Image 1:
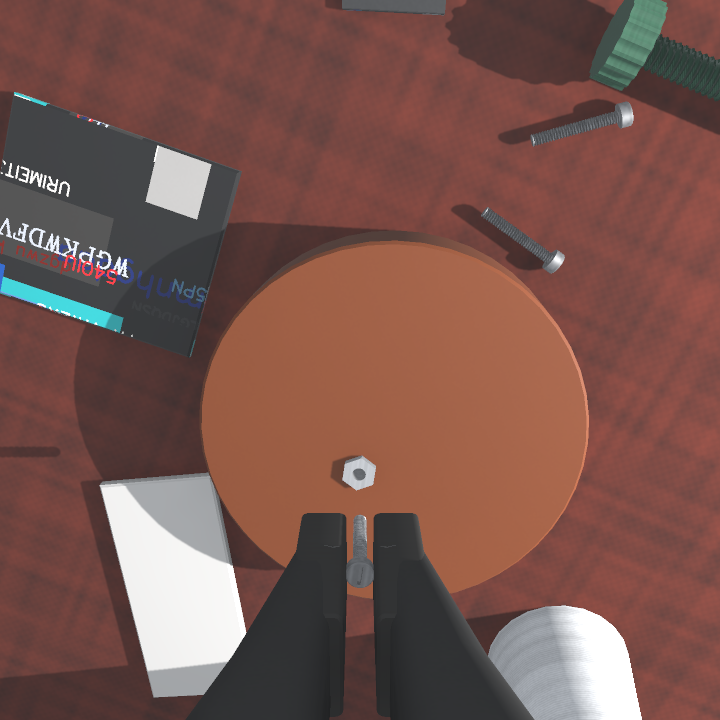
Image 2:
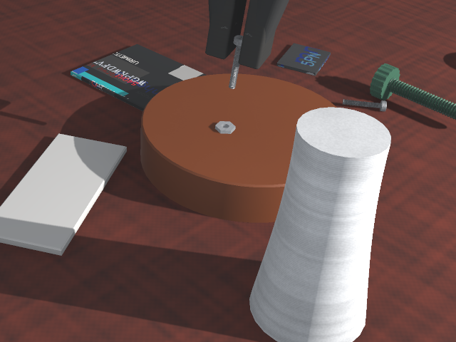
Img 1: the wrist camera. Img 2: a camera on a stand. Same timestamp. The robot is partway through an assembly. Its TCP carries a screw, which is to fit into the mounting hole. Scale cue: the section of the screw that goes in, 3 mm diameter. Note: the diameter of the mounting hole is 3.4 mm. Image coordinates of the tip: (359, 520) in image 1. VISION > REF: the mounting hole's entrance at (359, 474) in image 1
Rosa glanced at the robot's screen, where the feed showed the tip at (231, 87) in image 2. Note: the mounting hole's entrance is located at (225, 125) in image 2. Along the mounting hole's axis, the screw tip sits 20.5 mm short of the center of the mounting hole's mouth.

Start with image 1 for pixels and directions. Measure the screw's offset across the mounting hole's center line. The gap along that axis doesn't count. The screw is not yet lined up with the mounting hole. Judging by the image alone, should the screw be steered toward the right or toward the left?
Toward the left

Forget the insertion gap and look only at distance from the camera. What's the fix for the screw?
Move it toward the camera.

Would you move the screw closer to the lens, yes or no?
Yes

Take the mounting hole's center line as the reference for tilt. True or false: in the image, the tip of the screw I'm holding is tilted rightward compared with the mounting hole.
False

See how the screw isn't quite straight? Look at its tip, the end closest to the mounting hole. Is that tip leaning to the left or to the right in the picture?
Left
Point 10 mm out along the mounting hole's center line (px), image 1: (356, 493)
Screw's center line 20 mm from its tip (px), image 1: (359, 567)
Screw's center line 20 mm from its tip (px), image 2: (239, 44)
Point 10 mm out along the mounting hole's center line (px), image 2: (227, 106)
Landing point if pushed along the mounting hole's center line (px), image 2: (227, 127)
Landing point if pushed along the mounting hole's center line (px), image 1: (365, 478)

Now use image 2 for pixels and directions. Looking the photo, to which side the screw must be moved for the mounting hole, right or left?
Left

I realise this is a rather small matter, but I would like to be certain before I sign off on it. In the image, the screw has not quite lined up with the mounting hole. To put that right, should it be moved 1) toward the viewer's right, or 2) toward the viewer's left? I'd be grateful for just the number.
2
